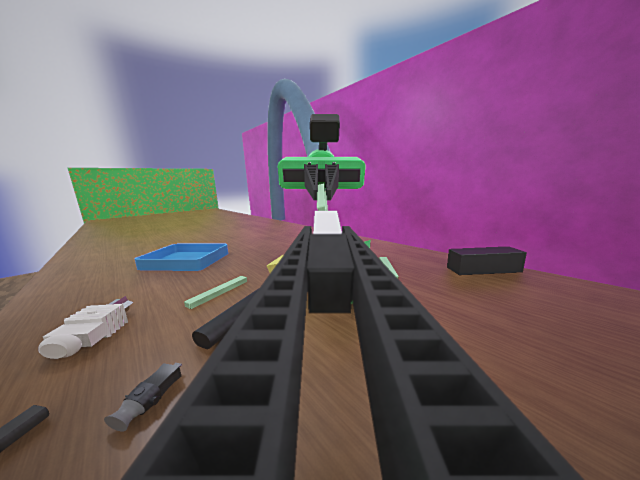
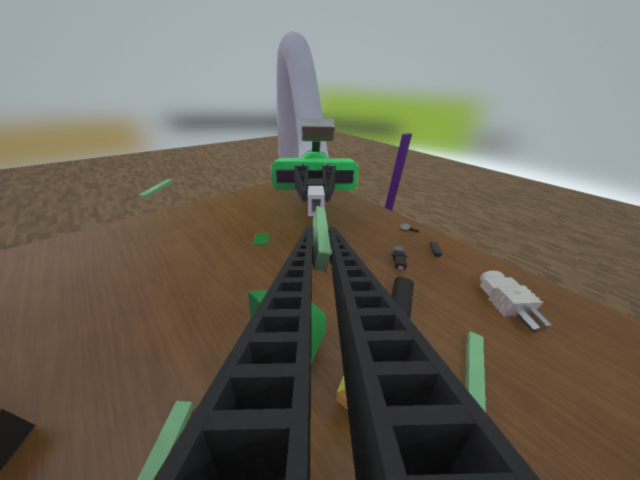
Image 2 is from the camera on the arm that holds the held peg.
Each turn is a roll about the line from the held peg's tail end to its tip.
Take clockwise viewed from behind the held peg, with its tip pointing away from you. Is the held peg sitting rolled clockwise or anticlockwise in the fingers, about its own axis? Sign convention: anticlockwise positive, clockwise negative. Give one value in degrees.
-15
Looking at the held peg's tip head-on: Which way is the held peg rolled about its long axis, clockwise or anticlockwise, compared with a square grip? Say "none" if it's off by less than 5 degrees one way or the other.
Anticlockwise
